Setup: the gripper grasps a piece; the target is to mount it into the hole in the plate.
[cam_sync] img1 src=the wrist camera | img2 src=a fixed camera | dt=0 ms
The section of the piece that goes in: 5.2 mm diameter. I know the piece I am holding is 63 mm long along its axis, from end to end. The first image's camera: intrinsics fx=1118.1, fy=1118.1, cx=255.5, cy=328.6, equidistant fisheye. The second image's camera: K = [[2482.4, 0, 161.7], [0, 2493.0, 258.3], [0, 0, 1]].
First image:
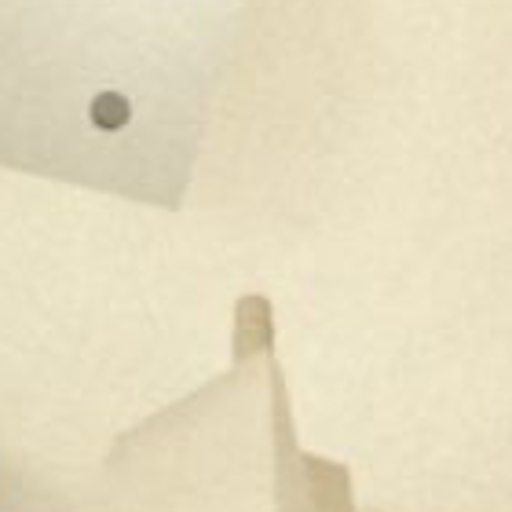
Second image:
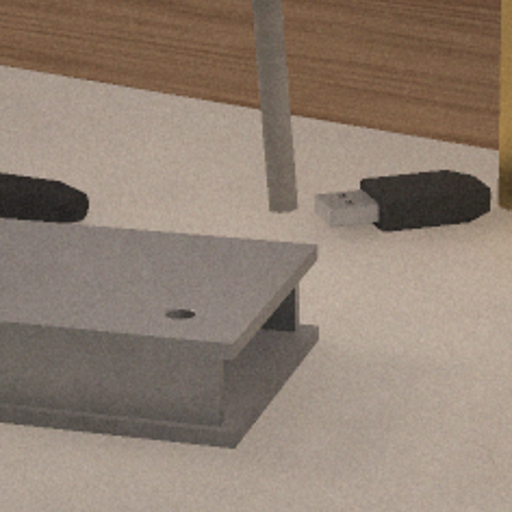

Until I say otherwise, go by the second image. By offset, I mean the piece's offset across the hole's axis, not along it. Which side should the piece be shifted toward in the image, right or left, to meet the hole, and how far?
Left, 19.3 mm
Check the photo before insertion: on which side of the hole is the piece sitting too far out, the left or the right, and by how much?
The right, 19.3 mm
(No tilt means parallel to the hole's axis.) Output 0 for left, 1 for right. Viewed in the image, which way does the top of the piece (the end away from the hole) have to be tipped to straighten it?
1
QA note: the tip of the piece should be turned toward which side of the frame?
Left
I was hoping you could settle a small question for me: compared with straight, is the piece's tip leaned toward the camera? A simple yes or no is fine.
Yes
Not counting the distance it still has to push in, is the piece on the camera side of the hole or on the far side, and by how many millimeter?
On the camera side, 20.8 mm.
